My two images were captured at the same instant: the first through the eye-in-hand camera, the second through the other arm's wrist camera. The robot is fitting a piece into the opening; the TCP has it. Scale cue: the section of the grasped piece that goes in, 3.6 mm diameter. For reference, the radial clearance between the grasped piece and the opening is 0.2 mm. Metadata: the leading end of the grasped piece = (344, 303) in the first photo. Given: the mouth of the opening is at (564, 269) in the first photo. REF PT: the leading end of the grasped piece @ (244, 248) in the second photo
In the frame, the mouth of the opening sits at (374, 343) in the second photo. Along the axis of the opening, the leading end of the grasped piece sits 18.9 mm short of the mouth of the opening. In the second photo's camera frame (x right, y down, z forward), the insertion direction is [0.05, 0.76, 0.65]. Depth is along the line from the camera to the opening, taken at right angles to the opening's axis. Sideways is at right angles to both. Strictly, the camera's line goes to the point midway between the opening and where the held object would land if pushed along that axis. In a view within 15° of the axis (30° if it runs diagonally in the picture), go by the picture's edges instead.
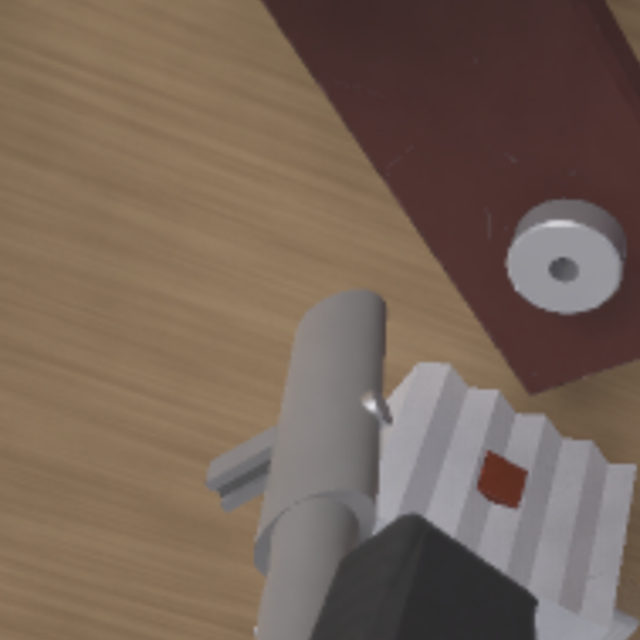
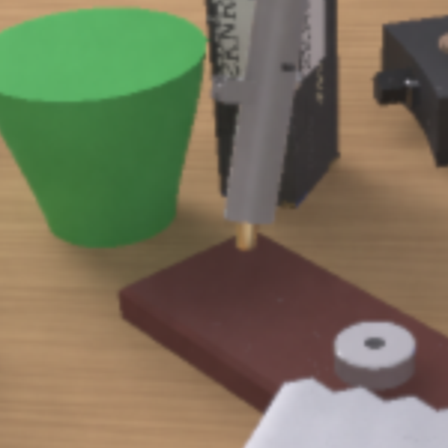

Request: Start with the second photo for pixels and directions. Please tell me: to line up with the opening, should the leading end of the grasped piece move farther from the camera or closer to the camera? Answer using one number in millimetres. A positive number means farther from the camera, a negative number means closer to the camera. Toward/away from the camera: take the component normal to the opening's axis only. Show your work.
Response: The second photo: tip at (244, 248), opening at (374, 343)
The first photo: tip at (344, 303), opening at (564, 269)
Let g be the gap along the axis, d the offset away from the second photo's camera, and s the offset to the right in the second photo
s ≈ -23.2 mm
In the second photo it looks 17.1 mm out along the axis: 0.83 g + 0.56 d + 0.03 s = 17.1
In the first photo it looks 9.0 mm out along the axis: 0.64 g - 0.77 d + 0.01 s = 9.0
Solving: g = 18.9 mm, d = 3.7 mm
Answer: -3.7
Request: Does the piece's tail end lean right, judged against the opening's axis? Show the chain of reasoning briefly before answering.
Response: Tip at (244, 248)
30 mm back along its center line: (270, 74)
If it were straight, that would be at (233, 87)
The difference has a component of 35.5 px right
At about 5.95 px/mm, that's 35.5 / 5.95 = 6.0 mm
Its tail end leans asin(6.0 / 30) = 12° that way, so its tip points left
Answer: Yes
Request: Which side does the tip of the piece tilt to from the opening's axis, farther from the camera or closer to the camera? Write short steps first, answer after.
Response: If it were straight, the piece would be seen about 60° from end-on
It's seen about 79° from end-on
Its tail end leans 79 - 60 = 19° farther from the camera, so its tip points closer to the camera
Answer: Closer
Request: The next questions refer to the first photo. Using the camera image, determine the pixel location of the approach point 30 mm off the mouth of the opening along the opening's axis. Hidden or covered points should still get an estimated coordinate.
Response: (516, 444)
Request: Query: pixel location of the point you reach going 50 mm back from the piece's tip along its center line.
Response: (311, 572)
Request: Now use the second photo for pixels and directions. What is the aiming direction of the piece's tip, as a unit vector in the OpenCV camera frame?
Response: [-0.15, 0.92, 0.37]
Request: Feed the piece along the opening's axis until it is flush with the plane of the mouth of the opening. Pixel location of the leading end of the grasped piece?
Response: (250, 336)
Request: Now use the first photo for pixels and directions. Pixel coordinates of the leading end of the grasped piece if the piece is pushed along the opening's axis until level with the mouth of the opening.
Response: (392, 204)
